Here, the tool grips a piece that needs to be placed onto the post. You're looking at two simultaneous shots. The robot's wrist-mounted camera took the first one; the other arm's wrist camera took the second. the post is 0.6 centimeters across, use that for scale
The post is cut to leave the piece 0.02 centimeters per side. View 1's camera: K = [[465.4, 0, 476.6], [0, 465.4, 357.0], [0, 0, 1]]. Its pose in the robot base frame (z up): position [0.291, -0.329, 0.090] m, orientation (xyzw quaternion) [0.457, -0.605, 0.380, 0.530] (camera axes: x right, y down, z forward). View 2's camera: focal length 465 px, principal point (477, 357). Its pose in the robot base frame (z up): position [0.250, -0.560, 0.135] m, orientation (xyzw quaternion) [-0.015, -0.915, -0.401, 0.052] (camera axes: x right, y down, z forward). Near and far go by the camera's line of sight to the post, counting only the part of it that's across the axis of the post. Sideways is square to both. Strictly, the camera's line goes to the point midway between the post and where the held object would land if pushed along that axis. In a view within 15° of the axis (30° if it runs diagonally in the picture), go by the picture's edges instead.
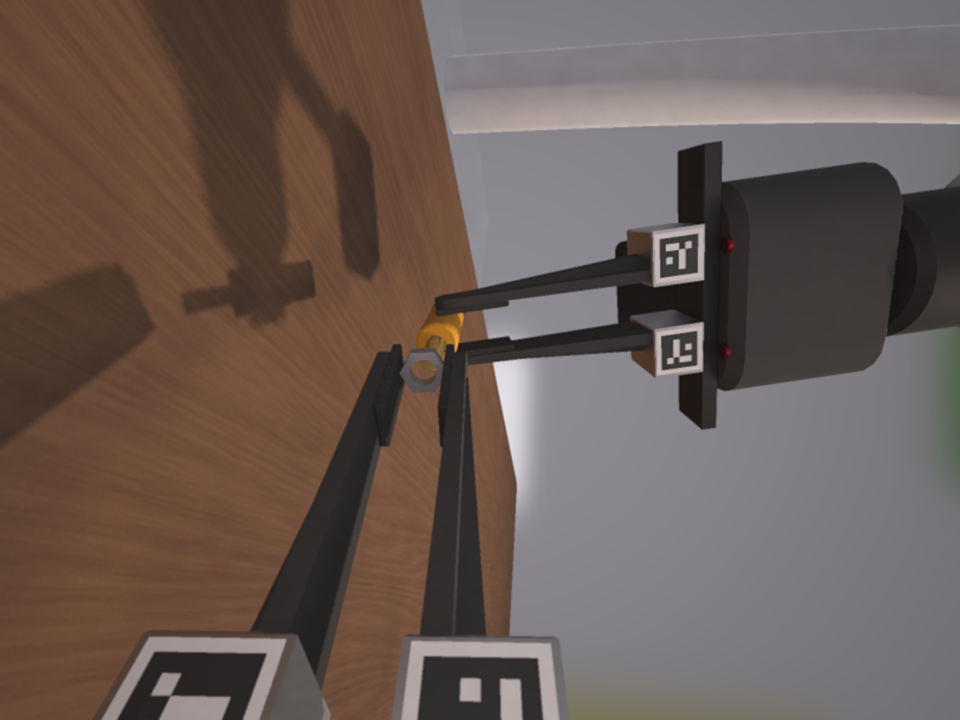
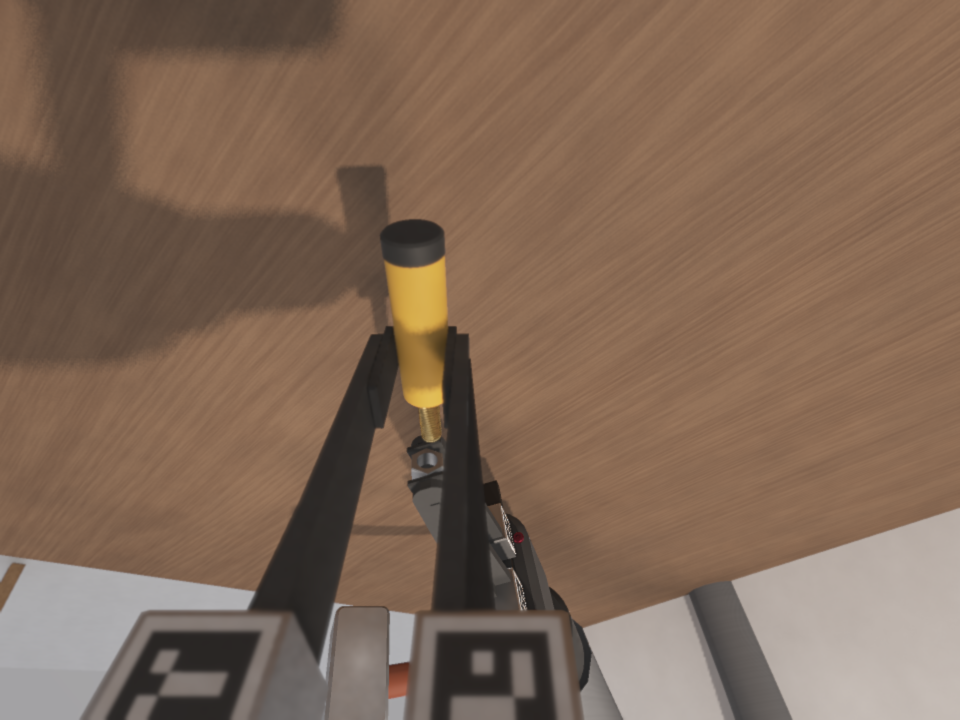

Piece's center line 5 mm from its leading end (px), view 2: (427, 471)
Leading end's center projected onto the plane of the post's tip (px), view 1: (429, 353)
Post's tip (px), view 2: (431, 434)
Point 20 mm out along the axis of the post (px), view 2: (435, 476)
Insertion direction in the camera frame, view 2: [0.00, -0.77, -0.64]
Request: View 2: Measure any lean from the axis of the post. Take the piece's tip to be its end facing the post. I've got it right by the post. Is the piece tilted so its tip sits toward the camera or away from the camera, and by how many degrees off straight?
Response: Tip away from the camera, 4.0°
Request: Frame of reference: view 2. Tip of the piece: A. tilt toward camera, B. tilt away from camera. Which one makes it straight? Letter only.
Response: A
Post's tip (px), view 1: (430, 360)
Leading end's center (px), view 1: (424, 366)
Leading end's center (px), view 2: (427, 460)
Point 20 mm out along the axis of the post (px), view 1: (420, 386)
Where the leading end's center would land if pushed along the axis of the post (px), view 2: (424, 435)
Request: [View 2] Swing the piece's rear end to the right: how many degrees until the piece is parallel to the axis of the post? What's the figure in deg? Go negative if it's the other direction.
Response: 2.6
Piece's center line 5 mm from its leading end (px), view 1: (423, 372)
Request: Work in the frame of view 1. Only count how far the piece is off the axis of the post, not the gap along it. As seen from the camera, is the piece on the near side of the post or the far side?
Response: near
